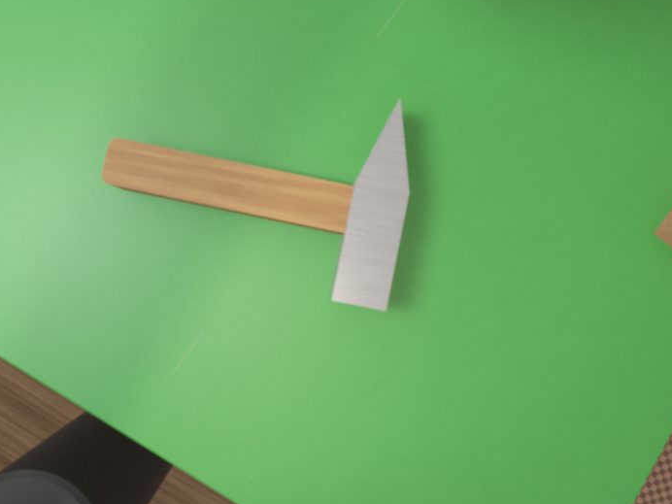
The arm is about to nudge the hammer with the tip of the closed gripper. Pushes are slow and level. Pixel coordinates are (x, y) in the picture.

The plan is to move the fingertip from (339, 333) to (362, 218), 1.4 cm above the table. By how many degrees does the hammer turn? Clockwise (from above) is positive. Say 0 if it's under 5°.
0
